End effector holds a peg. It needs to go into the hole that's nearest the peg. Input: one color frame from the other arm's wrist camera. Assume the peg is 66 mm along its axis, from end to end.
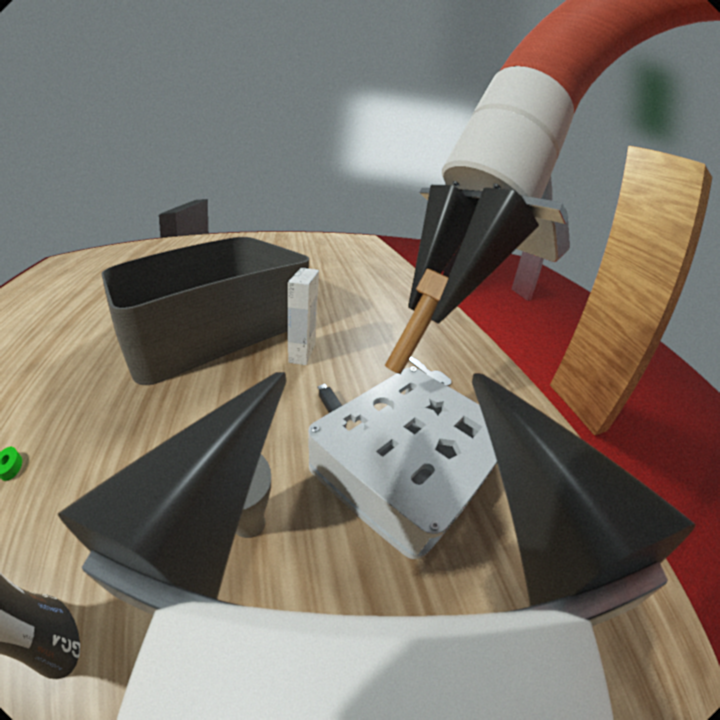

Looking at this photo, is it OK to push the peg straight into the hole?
Not yet. Swing the peg's top 18° to the left and 24° toward the viewer, pivoting on its tip. Move the peg 0.9 mm to the left and 4.4 mm toward the viewer. Then push it straight in.
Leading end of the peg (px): (392, 369)
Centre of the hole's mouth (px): (384, 404)
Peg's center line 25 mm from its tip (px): (412, 335)
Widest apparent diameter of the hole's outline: 21 px
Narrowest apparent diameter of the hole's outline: 14 px
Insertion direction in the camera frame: [-0.11, 0.83, 0.55]
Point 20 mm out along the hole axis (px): (388, 381)
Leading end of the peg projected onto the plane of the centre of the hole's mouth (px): (386, 400)
